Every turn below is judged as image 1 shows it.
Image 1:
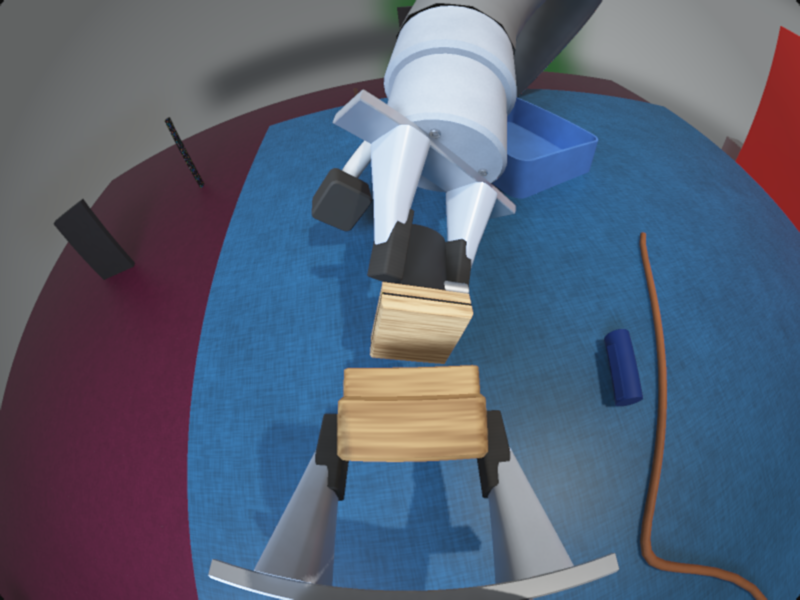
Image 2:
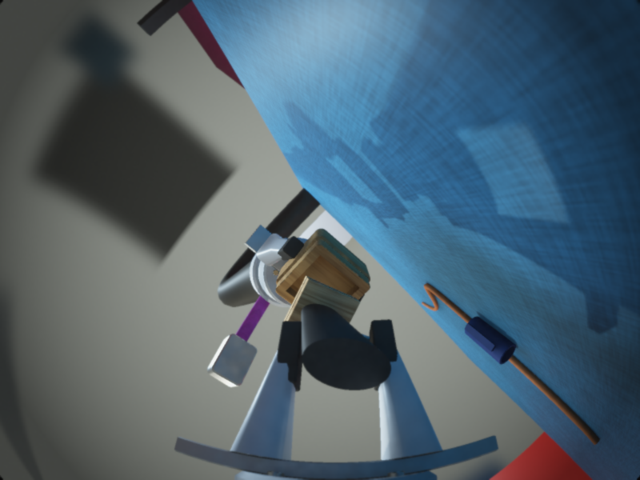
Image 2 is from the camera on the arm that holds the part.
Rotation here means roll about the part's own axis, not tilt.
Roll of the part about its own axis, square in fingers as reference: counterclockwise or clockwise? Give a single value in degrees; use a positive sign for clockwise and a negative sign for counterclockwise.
-28.0
